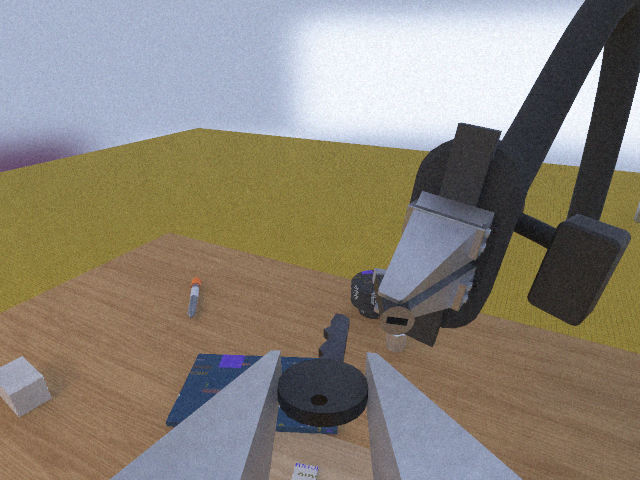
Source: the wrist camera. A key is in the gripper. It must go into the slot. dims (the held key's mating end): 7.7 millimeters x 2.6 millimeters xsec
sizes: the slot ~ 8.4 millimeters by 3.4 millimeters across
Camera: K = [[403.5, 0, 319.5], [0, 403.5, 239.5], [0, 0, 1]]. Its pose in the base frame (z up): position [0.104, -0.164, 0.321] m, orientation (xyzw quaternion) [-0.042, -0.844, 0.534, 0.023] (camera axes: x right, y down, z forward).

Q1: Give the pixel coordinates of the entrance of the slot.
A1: [397, 321]
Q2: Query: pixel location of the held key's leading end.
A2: [338, 317]
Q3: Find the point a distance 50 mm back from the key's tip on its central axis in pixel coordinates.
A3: [317, 413]
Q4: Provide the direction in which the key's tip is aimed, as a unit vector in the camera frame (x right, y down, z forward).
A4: [0.14, -0.25, 0.96]
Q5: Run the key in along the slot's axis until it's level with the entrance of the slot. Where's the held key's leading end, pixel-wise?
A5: [337, 289]
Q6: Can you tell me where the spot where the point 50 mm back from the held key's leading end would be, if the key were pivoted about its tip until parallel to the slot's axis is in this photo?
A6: [344, 445]
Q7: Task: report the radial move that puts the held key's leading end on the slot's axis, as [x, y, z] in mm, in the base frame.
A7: [-23.6, 2.8, -14.4]
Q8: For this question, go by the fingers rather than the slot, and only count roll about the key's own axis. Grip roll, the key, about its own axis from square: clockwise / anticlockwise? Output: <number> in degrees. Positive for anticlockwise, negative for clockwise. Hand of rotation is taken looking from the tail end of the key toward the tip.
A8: 0
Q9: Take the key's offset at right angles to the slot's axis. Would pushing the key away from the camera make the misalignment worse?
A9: No
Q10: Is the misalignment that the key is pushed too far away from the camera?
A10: No
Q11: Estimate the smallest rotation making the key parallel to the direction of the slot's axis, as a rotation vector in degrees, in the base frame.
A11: [-10, 1, 7]
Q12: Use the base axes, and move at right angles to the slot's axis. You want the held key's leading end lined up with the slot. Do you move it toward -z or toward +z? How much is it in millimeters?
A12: -z, 14.4 mm
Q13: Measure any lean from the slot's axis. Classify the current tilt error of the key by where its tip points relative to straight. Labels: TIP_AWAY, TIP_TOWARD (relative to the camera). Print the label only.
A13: TIP_AWAY
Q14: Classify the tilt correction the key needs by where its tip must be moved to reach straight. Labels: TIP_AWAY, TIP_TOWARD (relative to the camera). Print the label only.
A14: TIP_TOWARD
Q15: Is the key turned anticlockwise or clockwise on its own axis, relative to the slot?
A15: anticlockwise
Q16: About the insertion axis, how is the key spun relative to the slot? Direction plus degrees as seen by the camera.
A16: CCW 8°
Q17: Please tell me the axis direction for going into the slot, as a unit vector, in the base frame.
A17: [-0.11, -0.99, -0.01]
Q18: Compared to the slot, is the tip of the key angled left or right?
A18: Right.
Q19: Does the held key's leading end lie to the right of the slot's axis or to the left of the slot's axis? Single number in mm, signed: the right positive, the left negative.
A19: -20.8
